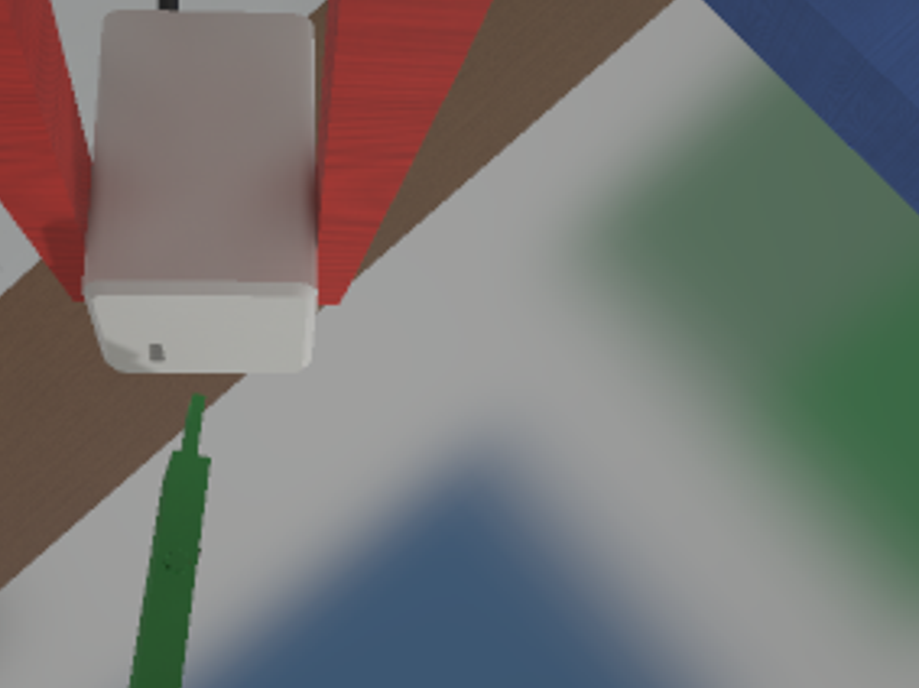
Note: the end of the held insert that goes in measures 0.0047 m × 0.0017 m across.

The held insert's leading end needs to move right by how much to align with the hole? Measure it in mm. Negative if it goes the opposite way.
-5

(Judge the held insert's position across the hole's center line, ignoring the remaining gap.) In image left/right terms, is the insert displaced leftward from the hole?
No

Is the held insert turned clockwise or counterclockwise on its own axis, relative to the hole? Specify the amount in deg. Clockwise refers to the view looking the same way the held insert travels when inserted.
Unclear from this view: somewhere between 19° clockwise and 23° counterclockwise. I'd look again from closer, or from another side.

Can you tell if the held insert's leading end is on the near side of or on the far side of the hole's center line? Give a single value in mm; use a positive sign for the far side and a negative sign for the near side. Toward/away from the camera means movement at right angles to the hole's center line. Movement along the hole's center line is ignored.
+15

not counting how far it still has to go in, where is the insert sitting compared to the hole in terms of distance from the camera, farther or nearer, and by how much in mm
farther, 15 mm

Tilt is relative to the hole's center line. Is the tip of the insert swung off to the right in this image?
Yes.

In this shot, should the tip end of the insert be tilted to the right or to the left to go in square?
It should be tilted to the left.

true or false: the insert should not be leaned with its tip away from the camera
true

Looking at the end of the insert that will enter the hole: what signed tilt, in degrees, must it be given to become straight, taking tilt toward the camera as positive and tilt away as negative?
18°

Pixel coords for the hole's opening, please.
(155, 353)

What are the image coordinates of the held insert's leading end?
(196, 404)

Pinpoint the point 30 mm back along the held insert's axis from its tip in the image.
(166, 603)

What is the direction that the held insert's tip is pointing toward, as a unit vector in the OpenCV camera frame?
[0.04, -0.76, 0.65]

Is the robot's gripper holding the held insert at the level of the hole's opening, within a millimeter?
yes

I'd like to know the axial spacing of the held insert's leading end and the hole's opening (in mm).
1 mm

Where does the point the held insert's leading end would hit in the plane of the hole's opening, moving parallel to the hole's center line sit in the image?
(196, 398)

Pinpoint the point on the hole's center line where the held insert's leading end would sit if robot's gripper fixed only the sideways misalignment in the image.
(155, 359)
